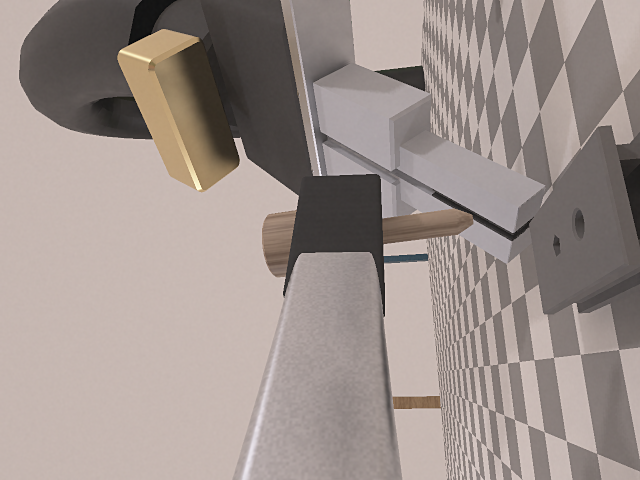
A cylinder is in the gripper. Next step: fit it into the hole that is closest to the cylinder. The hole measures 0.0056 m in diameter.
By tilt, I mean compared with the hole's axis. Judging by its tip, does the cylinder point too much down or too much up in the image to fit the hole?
up
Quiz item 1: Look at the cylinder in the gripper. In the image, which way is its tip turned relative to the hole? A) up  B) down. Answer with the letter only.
A
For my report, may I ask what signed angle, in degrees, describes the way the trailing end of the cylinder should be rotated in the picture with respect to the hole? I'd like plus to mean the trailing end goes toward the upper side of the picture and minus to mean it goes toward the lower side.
+4°
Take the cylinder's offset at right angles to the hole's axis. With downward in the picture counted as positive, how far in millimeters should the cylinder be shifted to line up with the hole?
+2.4 mm
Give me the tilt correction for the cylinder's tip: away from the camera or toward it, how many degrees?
Away from the camera, 4°
